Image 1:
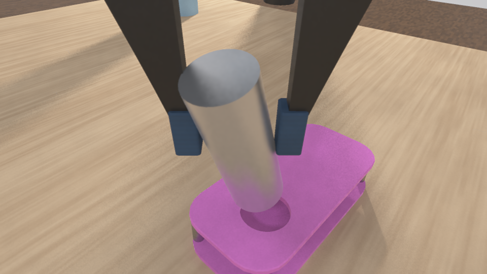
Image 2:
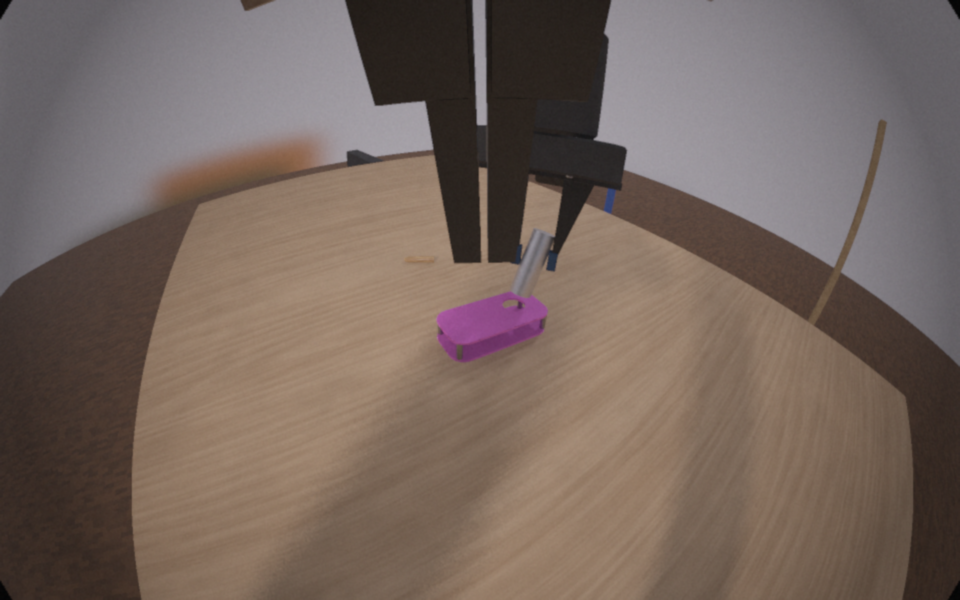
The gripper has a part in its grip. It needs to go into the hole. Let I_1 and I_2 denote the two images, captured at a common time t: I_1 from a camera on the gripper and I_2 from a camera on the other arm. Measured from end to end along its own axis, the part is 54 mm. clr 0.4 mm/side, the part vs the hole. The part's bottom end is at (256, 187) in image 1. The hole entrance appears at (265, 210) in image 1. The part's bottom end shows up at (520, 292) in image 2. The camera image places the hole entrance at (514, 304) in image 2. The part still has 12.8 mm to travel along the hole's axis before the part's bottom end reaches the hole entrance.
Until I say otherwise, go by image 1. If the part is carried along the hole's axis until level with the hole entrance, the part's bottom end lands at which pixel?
(255, 210)
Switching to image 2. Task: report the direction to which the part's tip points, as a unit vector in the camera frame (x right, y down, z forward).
[-0.33, 0.88, 0.35]
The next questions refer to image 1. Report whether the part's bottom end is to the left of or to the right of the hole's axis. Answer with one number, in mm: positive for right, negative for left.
-3.9
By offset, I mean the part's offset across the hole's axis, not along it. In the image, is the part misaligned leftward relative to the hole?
Yes
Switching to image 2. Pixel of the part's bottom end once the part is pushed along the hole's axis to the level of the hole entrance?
(518, 305)
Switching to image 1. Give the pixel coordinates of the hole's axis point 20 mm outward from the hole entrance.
(268, 172)
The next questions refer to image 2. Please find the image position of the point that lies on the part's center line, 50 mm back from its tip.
(542, 237)
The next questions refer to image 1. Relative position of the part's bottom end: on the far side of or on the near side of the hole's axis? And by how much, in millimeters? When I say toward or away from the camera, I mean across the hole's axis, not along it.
Near side, 0.7 mm
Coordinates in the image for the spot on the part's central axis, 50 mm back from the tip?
(222, 88)
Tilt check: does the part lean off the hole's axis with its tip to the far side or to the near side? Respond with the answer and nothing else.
Far side
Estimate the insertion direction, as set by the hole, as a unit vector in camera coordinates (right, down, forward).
[-0.02, 0.81, 0.59]
